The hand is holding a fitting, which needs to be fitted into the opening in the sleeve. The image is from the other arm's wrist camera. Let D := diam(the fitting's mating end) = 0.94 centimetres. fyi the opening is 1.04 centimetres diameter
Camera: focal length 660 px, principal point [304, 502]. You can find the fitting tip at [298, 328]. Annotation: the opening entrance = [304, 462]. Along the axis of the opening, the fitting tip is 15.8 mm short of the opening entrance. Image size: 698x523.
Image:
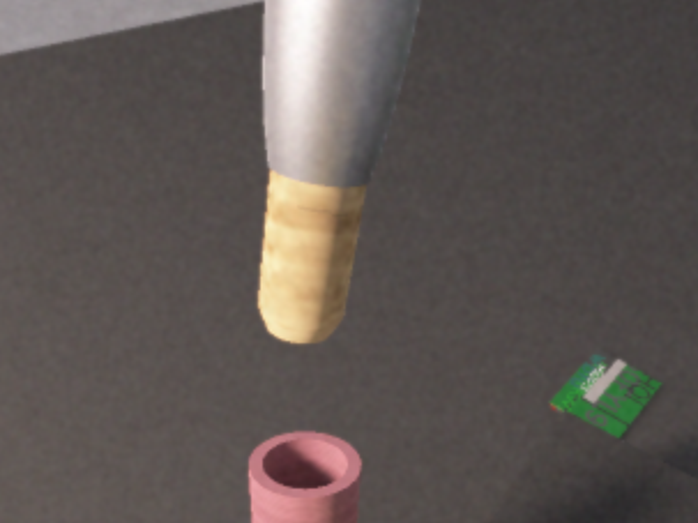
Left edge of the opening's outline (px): [262, 462]
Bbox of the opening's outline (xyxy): [262, 439, 347, 488]
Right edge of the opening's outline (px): [347, 462]
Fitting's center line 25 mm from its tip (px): [334, 62]
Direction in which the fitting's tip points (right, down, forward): [-0.13, 0.76, 0.63]
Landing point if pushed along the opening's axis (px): [299, 446]
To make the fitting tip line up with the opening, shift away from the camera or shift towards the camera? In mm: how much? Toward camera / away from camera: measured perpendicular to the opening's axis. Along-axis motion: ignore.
Towards, 3.5 mm
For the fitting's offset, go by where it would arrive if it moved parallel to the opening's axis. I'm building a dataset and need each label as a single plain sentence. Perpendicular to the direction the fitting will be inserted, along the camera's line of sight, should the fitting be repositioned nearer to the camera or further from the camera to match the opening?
It should be repositioned nearer to the camera.
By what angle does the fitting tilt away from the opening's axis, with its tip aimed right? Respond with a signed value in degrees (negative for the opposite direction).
-7
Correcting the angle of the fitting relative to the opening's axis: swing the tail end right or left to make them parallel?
Left
